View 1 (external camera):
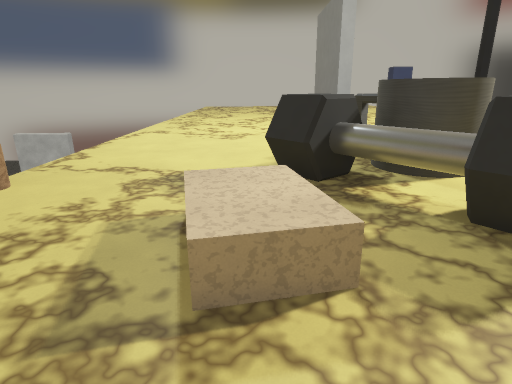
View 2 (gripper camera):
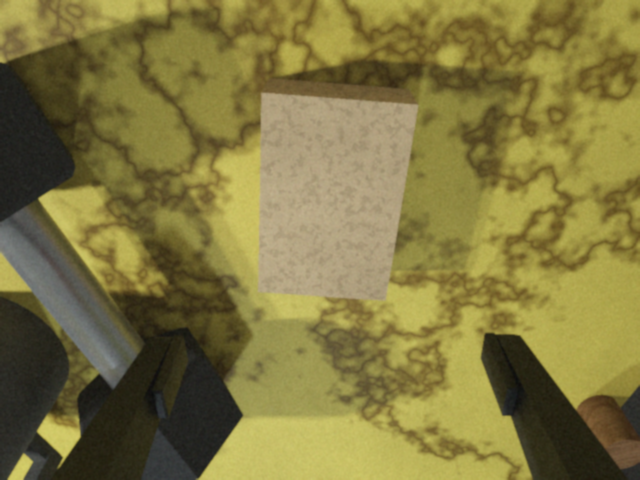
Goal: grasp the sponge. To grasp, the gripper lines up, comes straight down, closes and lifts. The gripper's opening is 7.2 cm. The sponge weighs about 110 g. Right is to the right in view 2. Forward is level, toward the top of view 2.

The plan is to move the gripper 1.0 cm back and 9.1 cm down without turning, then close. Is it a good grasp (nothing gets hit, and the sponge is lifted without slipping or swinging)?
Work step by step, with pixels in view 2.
Open fingertips: [243, 216] and [419, 213]
Their height above the table: 3.2 cm
Way in: clear.
Between the pads: nothing. They close 0.6 cm short of it.
Answer: No.
